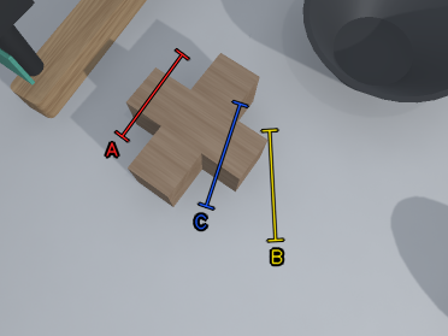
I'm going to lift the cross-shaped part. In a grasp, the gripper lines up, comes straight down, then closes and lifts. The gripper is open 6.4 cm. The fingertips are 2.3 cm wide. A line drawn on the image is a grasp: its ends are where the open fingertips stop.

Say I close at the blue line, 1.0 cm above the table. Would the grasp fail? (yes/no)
yes
